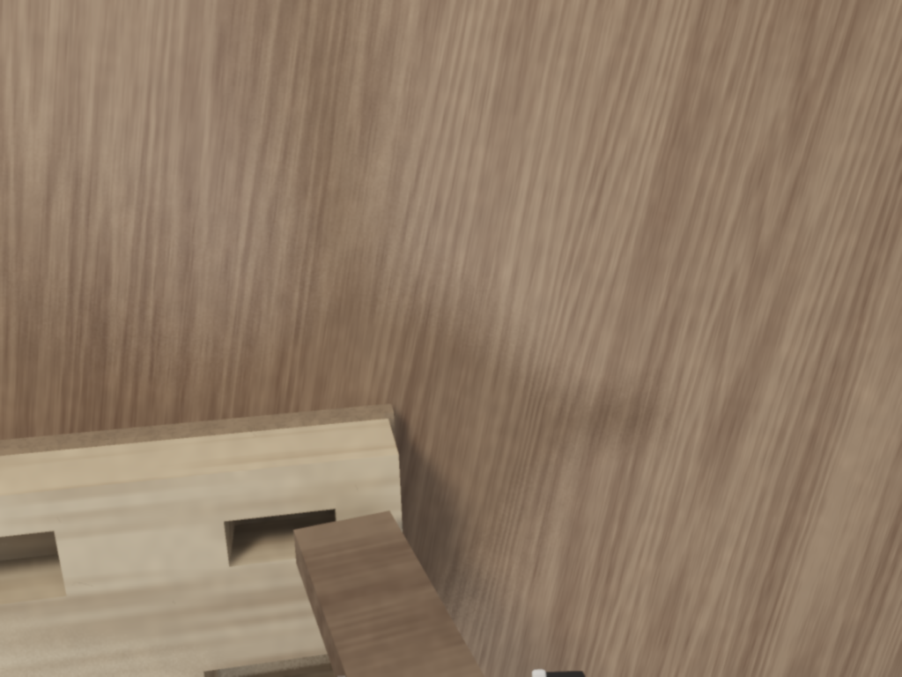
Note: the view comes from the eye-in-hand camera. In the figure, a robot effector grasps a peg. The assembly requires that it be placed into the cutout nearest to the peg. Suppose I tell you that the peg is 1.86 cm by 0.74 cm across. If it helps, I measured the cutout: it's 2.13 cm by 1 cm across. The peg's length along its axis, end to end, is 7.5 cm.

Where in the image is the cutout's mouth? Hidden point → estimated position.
(282, 537)
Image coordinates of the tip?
(343, 536)
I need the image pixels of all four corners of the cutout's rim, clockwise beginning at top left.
(223, 521), (335, 508), (339, 553), (229, 567)
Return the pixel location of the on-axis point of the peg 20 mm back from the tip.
(372, 600)
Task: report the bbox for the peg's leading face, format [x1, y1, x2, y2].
[293, 510, 390, 563]
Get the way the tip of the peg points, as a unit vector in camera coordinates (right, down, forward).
[-0.36, -0.34, 0.87]
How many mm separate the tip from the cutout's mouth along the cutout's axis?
4.6 mm
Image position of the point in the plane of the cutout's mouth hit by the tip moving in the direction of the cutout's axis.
(342, 524)
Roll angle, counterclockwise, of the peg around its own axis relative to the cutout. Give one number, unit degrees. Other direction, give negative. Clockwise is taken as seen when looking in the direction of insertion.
-1
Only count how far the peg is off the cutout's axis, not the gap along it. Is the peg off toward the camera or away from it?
toward
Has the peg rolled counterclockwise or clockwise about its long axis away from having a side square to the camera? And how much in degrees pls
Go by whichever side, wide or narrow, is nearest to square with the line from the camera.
18 degrees clockwise
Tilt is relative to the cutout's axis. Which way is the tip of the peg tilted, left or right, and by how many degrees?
Left, 11 degrees
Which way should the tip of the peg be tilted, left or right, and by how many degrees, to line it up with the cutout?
Right, 11 degrees
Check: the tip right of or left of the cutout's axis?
right
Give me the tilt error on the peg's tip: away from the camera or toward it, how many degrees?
Toward the camera, 4°
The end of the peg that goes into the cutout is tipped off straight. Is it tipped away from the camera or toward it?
toward
